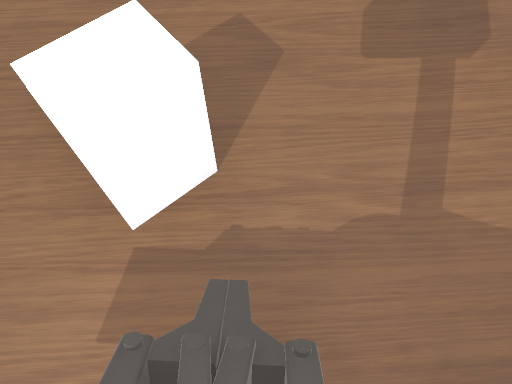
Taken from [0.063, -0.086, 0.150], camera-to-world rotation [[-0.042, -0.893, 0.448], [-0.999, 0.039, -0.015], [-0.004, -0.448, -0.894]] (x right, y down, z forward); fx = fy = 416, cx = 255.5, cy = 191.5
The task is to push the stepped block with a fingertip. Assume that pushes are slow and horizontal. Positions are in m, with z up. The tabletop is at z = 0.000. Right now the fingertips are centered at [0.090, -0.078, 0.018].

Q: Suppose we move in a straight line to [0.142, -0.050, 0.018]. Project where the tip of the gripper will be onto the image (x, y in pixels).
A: [149, 166]

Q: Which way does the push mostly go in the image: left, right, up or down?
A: up

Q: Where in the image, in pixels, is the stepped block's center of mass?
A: [125, 122]

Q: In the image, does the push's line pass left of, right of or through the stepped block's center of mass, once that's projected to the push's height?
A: Through it

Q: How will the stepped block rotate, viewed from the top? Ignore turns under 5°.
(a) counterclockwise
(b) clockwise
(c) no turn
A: c
